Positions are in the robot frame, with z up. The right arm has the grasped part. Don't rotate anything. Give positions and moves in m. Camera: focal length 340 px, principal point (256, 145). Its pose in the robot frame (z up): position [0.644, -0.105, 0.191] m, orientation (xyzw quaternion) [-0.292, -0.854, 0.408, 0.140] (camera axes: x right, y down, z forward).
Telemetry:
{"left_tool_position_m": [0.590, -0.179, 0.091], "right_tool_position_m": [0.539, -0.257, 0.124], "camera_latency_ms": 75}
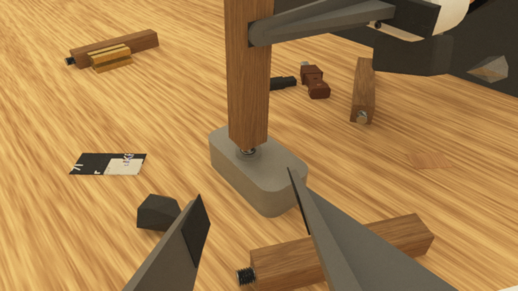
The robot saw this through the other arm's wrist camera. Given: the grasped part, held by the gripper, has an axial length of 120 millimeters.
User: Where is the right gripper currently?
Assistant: [0.539, -0.257, 0.124]
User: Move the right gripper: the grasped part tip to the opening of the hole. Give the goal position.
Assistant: [0.537, -0.259, 0.122]
